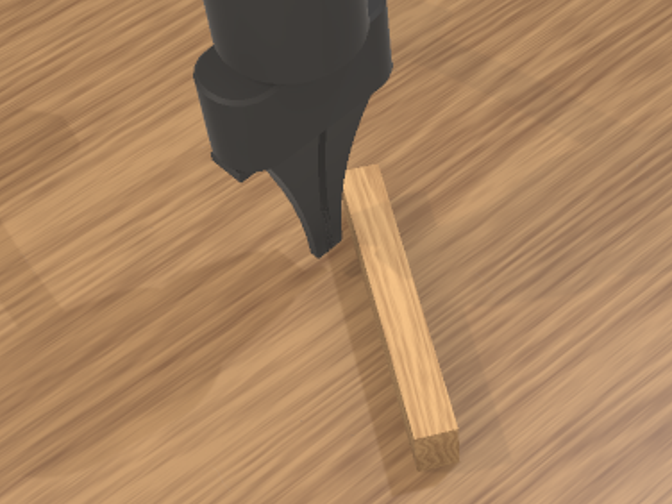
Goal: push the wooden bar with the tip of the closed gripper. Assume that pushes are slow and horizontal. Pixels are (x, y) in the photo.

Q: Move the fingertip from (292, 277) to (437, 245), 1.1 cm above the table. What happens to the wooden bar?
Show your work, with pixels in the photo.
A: In the photo, it goes mostly right.
The center of mass is at (396, 311). Projected to the push's height, it's at (397, 317).
The push's line passes above the center of mass.
Pushing right, above the center of mass, turns it clockwise.
Answer: It slides, and turns clockwise by about 30° (seen from above).
